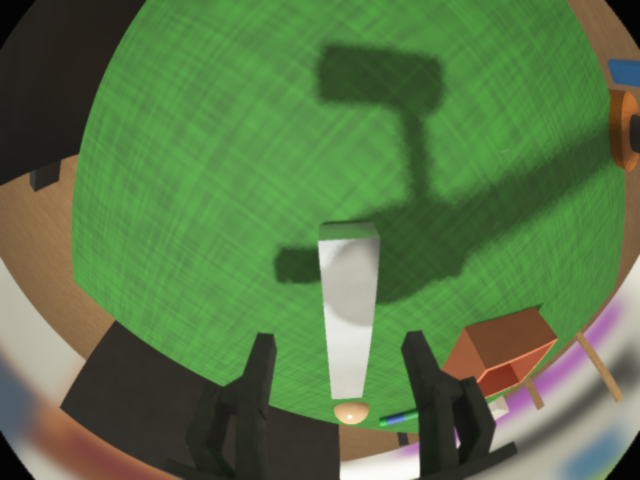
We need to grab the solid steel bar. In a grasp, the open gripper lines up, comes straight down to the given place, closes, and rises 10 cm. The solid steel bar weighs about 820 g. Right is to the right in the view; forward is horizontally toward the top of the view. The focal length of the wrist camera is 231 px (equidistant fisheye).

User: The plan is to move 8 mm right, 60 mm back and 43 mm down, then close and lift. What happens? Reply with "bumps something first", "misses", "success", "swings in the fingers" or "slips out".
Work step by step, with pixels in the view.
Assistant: Open fingertips: (303, 345) and (382, 344)
Their height above the table: 7 mm
Way in: clear.
The fingers overlap it by 12 mm from their tips.
Width at the pads: 31 mm
Once gripped, the pads press on it head-on.
Weight: about 820 g
Center of mass: (347, 340), 11 mm horizontally from the middle of where it's gripped
The pads can hold that.
Answer: success

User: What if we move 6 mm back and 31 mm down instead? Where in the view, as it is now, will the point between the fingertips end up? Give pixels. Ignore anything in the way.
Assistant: (337, 308)

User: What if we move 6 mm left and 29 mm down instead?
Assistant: (327, 304)
